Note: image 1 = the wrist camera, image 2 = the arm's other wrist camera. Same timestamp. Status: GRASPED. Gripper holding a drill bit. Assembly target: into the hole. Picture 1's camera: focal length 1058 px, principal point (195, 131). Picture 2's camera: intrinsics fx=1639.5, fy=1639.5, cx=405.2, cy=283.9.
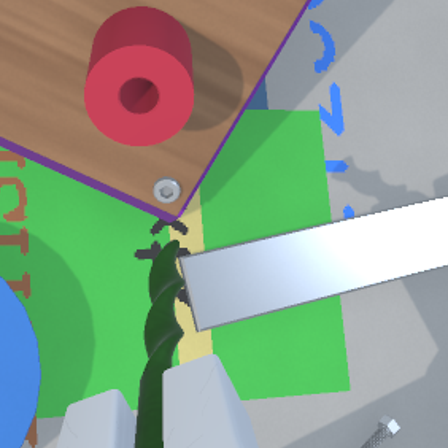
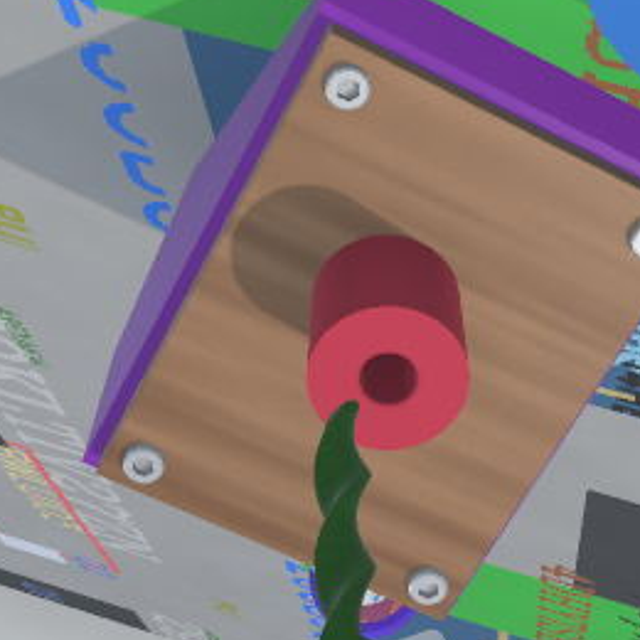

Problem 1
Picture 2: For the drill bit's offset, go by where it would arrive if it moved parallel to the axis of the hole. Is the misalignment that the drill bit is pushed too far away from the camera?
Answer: No
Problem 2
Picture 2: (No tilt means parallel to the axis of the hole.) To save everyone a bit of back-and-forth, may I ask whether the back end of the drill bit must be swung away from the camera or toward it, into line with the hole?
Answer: Toward
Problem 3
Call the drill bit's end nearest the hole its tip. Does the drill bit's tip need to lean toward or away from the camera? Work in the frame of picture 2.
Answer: It needs to lean away from the camera.
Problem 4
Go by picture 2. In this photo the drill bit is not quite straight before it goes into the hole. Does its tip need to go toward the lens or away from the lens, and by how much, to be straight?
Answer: Away from the lens, 4°
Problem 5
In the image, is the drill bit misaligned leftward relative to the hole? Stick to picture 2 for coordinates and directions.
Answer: Yes
